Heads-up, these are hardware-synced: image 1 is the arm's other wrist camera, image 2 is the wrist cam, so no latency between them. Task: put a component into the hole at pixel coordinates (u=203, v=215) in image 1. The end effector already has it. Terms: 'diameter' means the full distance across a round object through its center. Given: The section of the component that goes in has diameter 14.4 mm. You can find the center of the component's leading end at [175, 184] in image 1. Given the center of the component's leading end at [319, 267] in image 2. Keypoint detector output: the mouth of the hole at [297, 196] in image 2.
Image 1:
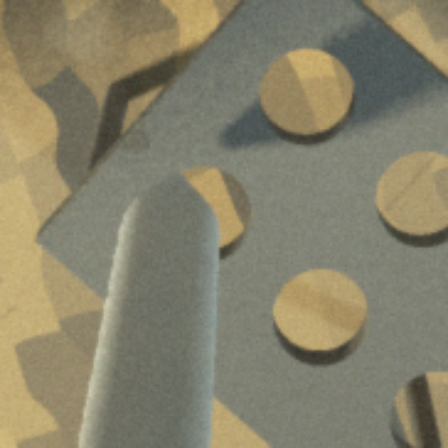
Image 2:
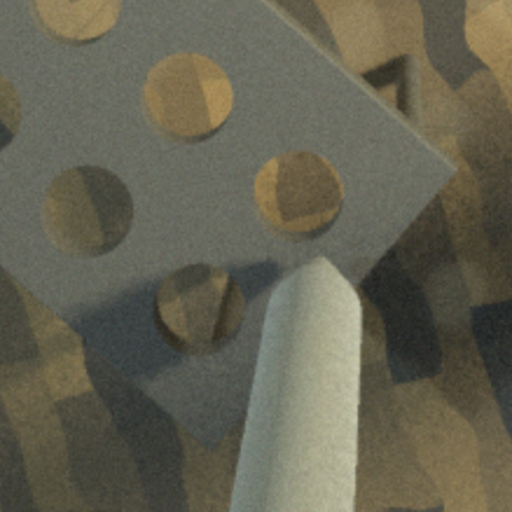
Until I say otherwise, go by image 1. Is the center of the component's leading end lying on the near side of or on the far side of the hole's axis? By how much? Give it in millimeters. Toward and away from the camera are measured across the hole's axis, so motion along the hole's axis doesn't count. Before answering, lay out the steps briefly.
Image 1: tip at [175, 184], hole at [203, 215]
Image 2: tip at [319, 267], hole at [297, 196]
Let g be the gap along the axis, d the offset away from image 1's camera, and s the offset to the right in image 1
s ≈ -4.8 mm
In image 1 it looks -3.9 mm out along the axis: 0.51 g + 0.86 d + 0.02 s = -3.9
In image 2 it looks 9.6 mm out along the axis: 0.45 g - 0.89 d + 0.08 s = 9.6
Solving: g = 6.2 mm, d = -8.1 mm
So: Near side, 8.1 mm

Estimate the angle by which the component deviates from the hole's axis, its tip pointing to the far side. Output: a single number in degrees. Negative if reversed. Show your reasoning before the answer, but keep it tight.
Tip at [175, 184]
50 mm back along its center line: [145, 438]
If it were straight, that would be at [147, 438]
The difference has a component of 0.3 px to the far side
At about 9.08 px/mm, that's 0.3 / 9.08 = 0.0 mm
Its rear end leans asin(0.0 / 50) = 0° that way
So: 0
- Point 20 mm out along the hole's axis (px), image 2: [286, 263]
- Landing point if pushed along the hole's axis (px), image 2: [321, 246]
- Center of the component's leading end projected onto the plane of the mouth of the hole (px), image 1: [178, 163]
